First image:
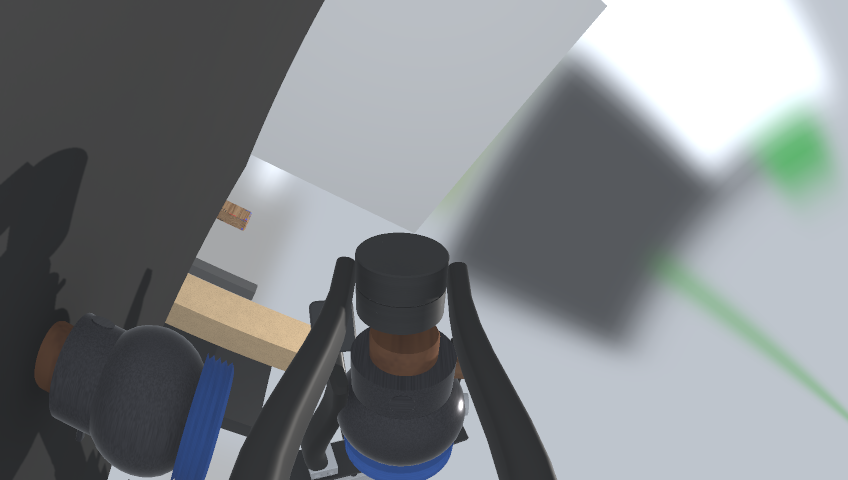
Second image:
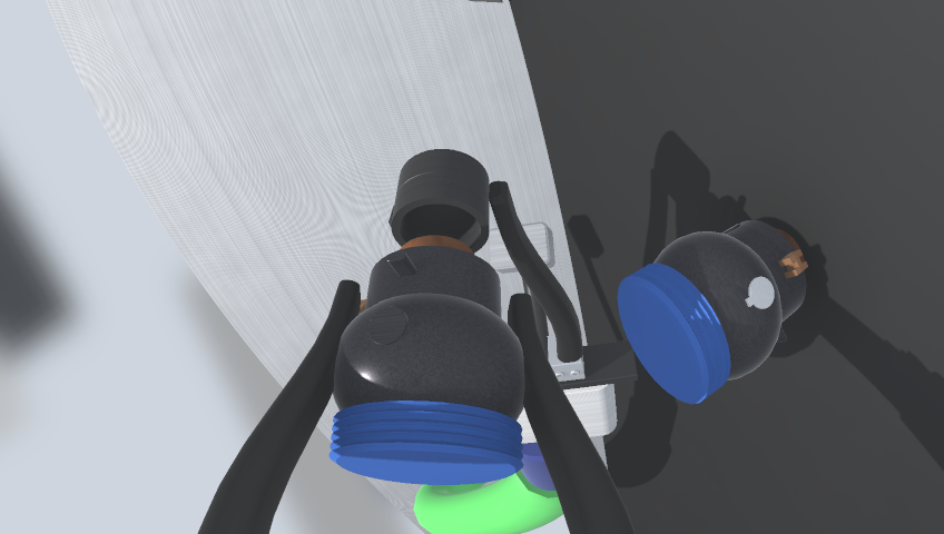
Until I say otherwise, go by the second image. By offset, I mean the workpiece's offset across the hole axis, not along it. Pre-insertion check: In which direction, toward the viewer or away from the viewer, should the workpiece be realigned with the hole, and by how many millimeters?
Toward the viewer, 4.9 mm

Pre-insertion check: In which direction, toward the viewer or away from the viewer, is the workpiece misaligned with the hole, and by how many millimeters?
Away from the viewer, 4.9 mm
